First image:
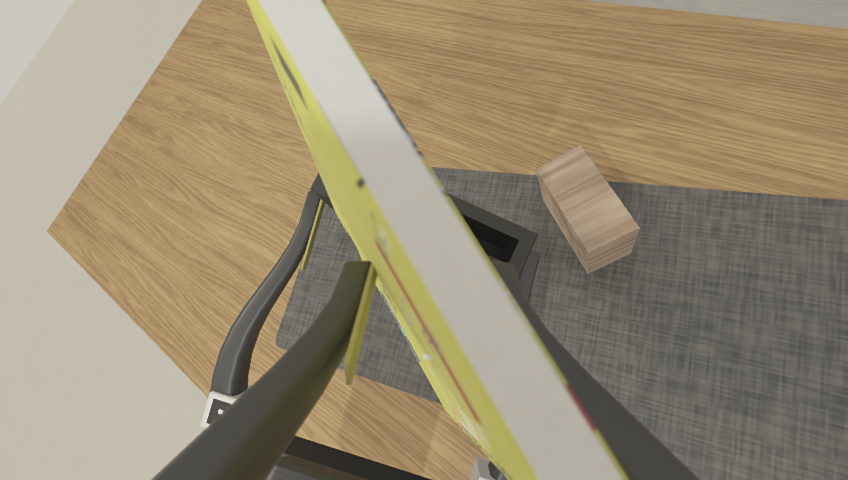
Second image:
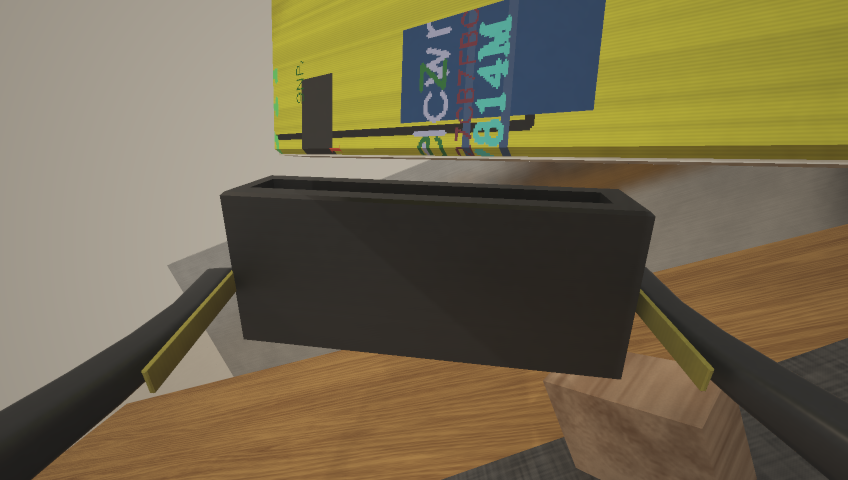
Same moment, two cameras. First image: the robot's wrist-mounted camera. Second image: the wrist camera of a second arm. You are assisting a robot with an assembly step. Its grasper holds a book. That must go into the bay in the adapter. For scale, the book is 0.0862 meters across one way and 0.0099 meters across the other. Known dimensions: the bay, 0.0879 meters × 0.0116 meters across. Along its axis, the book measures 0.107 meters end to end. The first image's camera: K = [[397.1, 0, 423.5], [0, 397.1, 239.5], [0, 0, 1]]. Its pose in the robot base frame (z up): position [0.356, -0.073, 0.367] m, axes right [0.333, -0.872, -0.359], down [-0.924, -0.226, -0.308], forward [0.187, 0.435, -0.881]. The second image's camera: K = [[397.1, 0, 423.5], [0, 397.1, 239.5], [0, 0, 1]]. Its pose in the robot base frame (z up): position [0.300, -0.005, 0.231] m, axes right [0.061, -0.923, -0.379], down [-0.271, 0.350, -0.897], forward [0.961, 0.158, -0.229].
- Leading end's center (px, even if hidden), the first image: (398, 299)
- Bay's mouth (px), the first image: (420, 209)
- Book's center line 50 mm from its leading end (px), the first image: (400, 274)
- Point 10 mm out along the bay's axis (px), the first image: (420, 204)
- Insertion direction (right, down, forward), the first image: [0.01, 0.13, 0.99]
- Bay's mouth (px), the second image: (423, 189)
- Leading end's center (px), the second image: (442, 158)
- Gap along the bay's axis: 13.2 mm
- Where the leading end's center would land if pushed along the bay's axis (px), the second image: (440, 242)
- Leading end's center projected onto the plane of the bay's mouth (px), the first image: (401, 299)
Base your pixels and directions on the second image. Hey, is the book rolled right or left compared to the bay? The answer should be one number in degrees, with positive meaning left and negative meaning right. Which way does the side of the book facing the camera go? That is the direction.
35
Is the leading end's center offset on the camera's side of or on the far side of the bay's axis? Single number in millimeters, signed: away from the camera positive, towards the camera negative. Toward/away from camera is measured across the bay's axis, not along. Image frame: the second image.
-39.3
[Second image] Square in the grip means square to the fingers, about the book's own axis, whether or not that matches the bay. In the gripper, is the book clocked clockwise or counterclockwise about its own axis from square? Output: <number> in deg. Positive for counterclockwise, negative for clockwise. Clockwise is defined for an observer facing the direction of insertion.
31
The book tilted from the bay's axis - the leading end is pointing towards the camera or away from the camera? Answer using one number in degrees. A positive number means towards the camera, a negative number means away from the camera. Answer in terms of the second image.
9
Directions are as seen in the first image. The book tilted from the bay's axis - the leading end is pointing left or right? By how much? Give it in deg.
Left, 4°
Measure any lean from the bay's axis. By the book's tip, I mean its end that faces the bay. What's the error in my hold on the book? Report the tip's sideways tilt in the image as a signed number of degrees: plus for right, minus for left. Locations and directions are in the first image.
-4°
